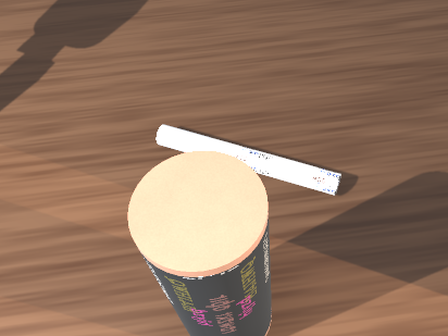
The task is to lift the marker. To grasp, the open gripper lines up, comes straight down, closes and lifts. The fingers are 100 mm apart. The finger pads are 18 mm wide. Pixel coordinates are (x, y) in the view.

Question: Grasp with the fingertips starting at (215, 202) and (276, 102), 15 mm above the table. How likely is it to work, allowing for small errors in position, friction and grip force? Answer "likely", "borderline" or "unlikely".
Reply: unlikely
